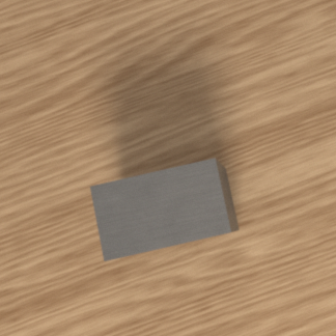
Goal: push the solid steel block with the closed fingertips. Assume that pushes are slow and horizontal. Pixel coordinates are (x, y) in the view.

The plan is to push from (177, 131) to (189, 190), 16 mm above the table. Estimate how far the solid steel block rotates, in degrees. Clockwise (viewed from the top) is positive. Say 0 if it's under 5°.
20
